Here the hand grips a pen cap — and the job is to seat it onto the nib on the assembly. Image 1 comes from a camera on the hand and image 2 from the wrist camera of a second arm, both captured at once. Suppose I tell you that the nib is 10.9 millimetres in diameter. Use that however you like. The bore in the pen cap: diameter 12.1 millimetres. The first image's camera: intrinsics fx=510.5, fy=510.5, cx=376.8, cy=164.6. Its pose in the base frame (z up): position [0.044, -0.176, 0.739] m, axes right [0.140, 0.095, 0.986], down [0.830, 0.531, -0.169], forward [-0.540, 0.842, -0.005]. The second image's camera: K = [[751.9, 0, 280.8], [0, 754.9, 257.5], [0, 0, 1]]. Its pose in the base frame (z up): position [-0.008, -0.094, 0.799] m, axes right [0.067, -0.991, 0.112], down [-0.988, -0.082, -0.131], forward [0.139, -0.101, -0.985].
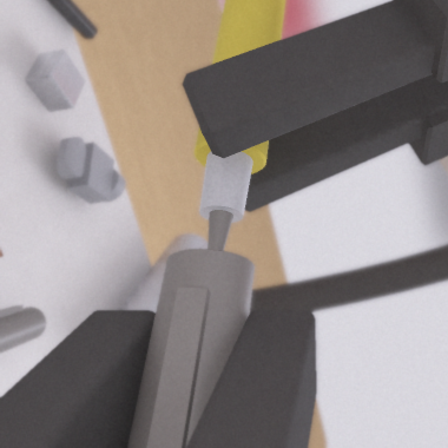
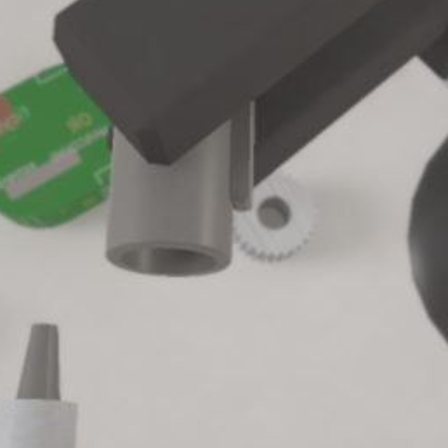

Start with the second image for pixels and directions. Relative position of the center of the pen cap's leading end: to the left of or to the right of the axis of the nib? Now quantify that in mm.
Right, 14.6 mm
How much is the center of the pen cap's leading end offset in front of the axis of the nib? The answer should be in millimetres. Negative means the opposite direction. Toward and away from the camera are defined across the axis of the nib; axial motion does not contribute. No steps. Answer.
8.3
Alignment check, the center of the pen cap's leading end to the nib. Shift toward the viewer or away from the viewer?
Away
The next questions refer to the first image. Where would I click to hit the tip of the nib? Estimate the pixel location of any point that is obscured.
(214, 255)
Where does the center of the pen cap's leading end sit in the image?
(212, 262)
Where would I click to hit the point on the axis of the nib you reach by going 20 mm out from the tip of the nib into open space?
(199, 350)
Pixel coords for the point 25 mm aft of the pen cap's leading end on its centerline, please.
(187, 412)
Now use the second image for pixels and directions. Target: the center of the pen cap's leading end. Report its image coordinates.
(169, 261)
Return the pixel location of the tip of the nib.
(45, 325)
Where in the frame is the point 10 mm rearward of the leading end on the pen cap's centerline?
(172, 186)
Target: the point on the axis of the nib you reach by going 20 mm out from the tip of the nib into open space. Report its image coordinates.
(58, 179)
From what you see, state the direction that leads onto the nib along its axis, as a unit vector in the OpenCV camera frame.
[-0.01, 0.96, -0.27]
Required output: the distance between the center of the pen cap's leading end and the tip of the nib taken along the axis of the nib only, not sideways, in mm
7.3 mm
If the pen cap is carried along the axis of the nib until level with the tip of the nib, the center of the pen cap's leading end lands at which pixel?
(166, 319)
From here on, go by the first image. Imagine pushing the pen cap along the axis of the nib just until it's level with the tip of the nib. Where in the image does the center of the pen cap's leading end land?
(218, 226)
